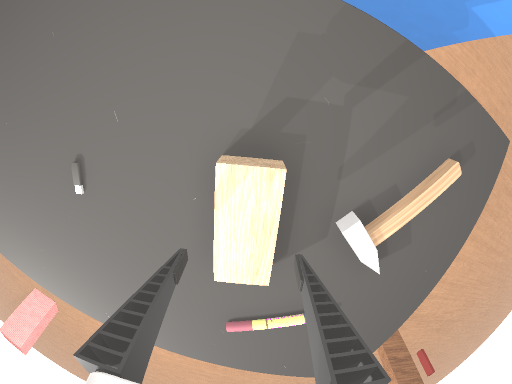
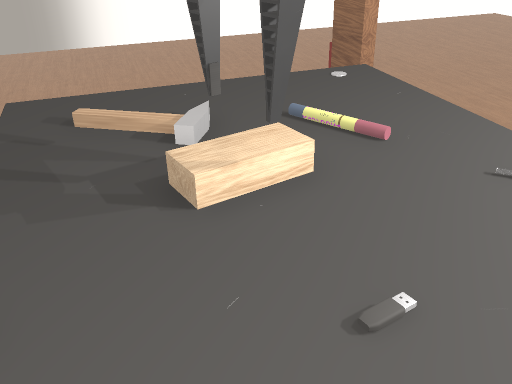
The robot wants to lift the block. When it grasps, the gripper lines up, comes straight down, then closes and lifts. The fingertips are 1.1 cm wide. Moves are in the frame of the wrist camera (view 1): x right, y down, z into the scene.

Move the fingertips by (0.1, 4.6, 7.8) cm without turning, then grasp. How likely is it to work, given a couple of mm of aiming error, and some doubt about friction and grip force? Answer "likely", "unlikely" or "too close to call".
too close to call
